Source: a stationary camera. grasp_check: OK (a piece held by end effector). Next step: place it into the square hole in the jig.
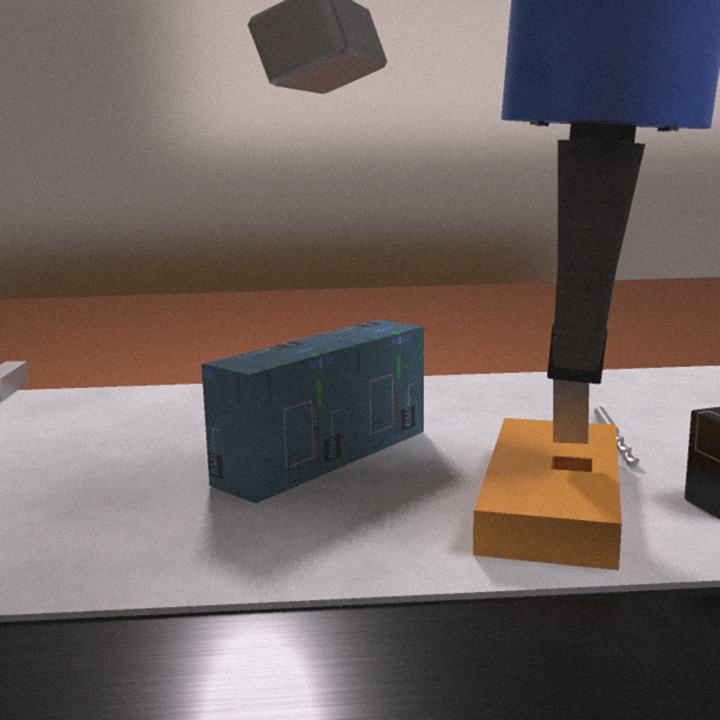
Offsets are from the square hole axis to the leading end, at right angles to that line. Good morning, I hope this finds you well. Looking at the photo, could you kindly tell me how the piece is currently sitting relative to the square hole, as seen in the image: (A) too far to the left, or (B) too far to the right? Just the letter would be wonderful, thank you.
A

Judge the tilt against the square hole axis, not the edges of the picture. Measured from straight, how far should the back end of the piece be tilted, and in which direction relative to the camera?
3°, away from the camera

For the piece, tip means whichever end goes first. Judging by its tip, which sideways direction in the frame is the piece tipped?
Right
